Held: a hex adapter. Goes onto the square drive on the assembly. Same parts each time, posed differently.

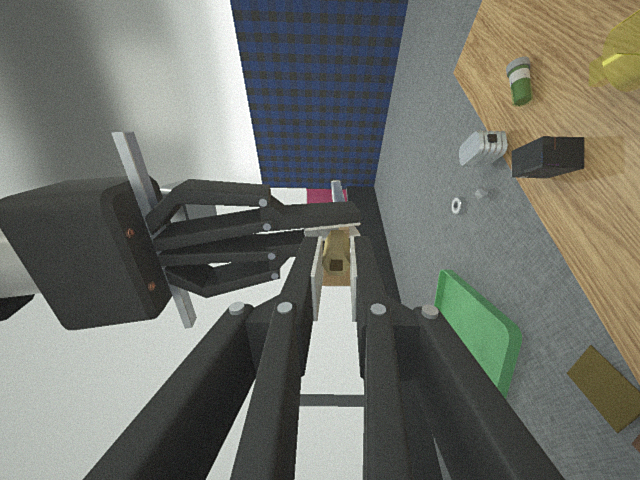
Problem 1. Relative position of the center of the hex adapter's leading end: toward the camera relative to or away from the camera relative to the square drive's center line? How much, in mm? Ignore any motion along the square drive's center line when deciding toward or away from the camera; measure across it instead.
0.0 mm
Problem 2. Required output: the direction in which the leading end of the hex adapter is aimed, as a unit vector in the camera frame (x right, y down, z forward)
[0.06, -0.41, 0.91]

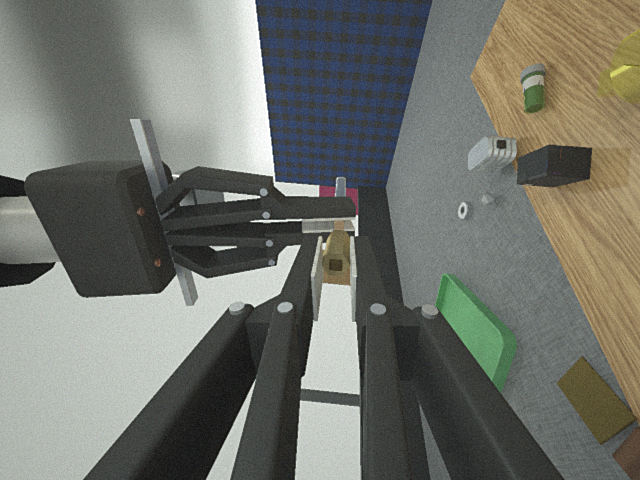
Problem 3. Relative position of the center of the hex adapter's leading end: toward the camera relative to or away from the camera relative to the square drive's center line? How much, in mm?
Away, 1.6 mm
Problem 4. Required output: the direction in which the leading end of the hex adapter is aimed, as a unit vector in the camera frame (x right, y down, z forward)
[0.10, -0.41, 0.91]

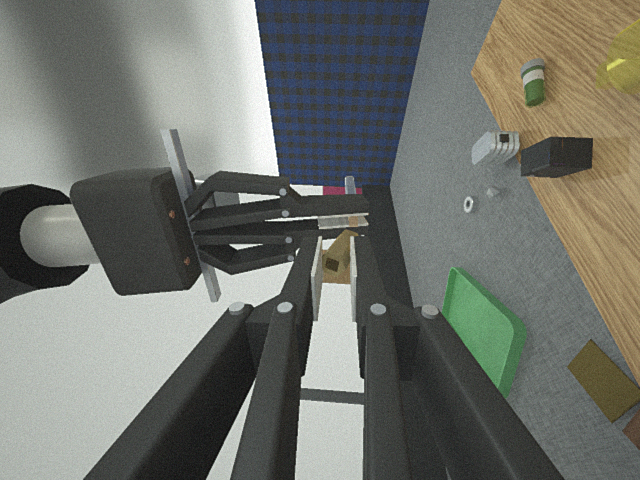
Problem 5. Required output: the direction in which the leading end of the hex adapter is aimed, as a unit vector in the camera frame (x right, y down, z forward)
[0.37, -0.40, 0.84]

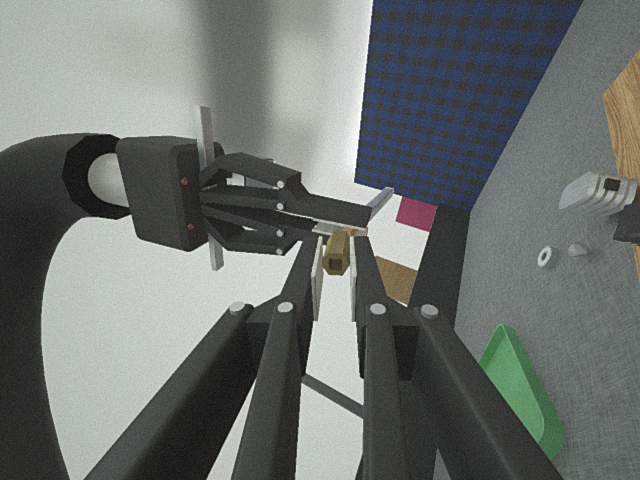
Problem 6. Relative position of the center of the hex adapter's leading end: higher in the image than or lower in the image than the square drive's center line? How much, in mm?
0.0 mm
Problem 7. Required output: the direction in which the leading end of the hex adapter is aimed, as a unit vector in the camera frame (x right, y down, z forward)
[0.12, -0.39, 0.91]

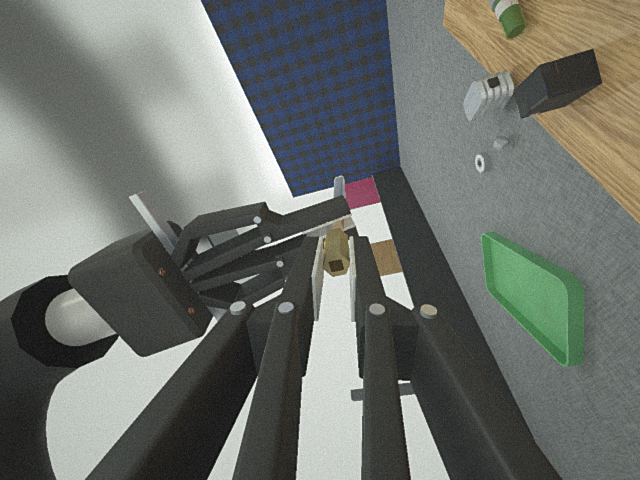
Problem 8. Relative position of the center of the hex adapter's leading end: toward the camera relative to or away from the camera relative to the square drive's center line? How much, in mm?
Toward, 0.6 mm
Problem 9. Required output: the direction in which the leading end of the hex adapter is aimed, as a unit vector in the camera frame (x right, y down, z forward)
[0.02, -0.46, 0.89]

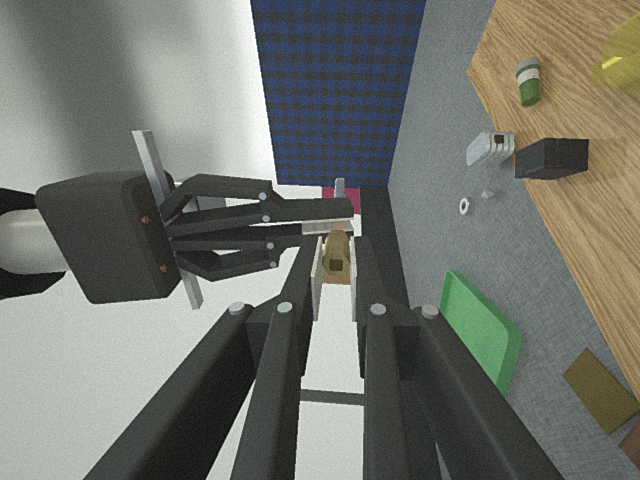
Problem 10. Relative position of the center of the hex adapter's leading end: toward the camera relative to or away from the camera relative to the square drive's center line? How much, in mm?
0.0 mm
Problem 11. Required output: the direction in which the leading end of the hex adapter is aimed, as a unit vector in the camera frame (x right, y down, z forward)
[0.06, -0.41, 0.91]

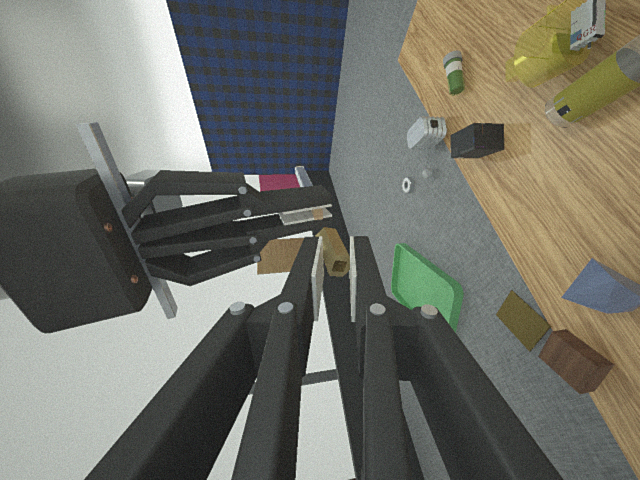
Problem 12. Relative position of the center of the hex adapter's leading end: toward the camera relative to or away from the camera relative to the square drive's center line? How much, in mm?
Away, 1.7 mm
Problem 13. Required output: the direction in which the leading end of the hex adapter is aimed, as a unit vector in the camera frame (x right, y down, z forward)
[-0.22, -0.49, 0.84]

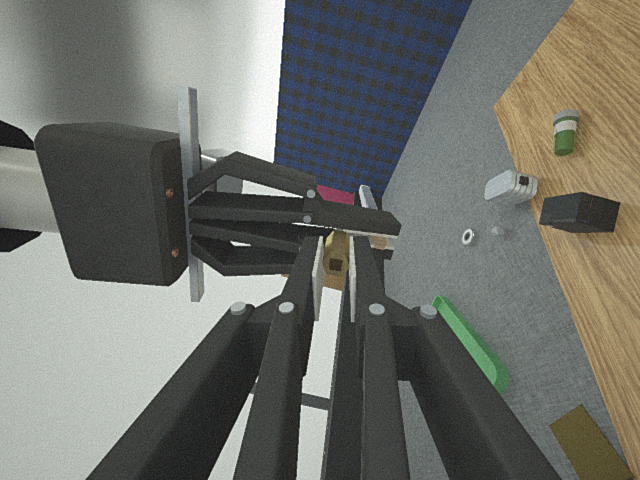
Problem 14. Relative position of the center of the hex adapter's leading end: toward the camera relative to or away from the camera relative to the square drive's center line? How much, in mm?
Toward, 7.3 mm
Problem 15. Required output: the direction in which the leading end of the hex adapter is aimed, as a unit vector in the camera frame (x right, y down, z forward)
[0.09, -0.40, 0.91]
